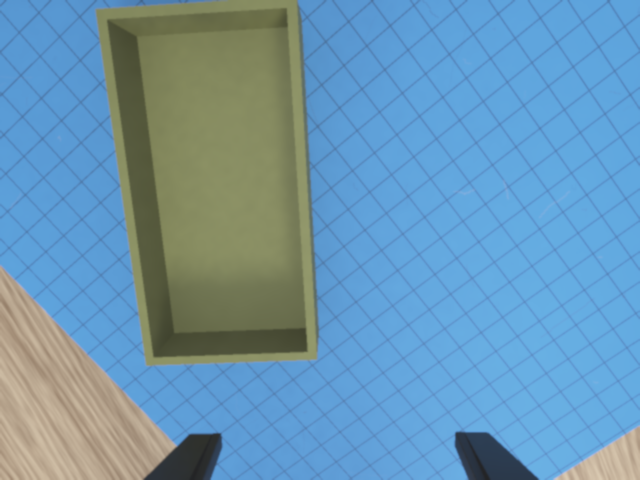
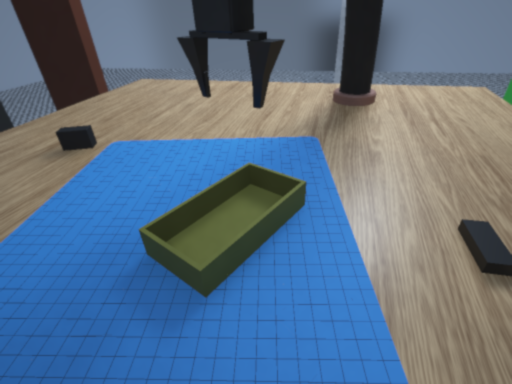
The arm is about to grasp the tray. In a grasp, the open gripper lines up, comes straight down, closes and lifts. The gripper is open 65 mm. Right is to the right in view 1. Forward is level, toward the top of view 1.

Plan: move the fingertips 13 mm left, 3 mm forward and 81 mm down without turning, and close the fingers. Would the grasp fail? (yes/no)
no
